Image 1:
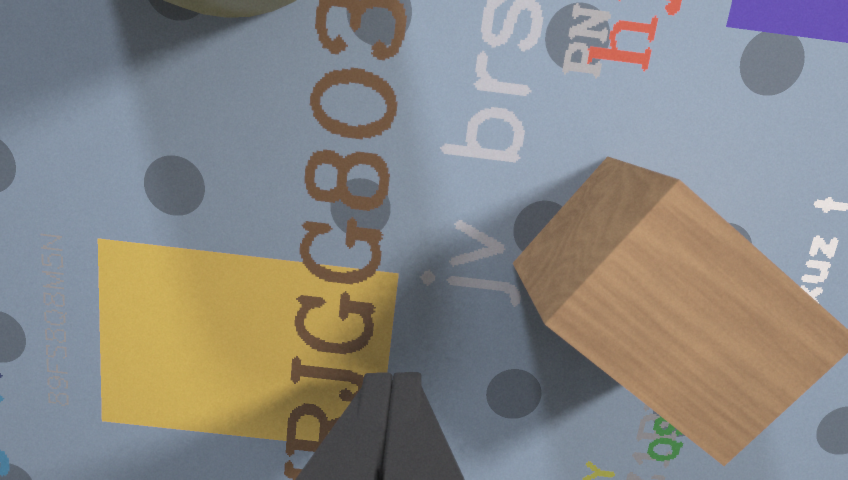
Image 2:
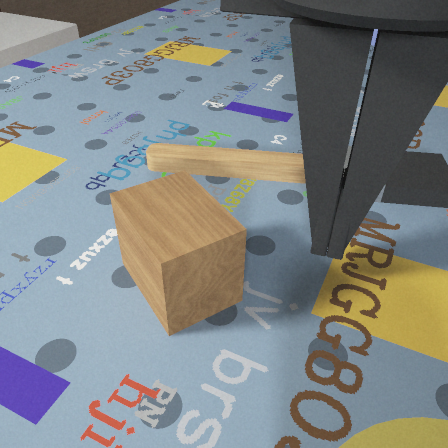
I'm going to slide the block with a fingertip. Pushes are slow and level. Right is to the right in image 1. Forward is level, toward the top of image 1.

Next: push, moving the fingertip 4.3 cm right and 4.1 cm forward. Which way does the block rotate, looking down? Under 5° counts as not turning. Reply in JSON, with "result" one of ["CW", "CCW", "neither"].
{"result": "CW"}

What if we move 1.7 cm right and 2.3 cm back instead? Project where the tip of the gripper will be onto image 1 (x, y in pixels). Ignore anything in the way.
(456, 478)

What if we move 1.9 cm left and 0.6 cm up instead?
(318, 413)

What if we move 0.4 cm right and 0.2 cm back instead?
(409, 408)

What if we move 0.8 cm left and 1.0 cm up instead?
(360, 423)

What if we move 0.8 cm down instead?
(395, 388)
